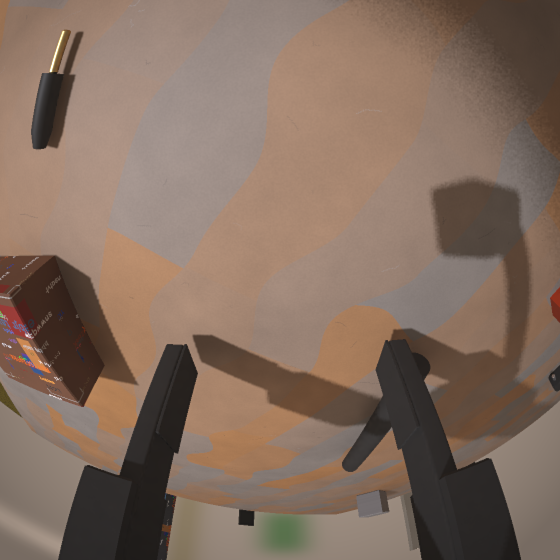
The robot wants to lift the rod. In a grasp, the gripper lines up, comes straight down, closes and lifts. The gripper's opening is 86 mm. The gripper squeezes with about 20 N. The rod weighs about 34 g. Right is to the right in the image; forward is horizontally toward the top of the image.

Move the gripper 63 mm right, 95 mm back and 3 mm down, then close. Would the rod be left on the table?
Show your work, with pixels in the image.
Open fingertips: (311, 438) and (418, 423)
Their height above the table: 8 mm
Way in: clear.
The fingers overlap it by 9 mm from their tips.
Width at the pads: 16 mm
Once gripped, the pads press on it head-on.
Weight: about 34 g
Center of mass: (374, 431), 1 mm horizontally from the middle of where it's gripped
The pads can hold that.
Answer: No

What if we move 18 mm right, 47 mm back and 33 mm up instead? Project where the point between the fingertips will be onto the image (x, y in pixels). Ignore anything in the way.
(321, 462)

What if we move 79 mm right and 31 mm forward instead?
(465, 302)

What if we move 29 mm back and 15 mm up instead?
(285, 420)
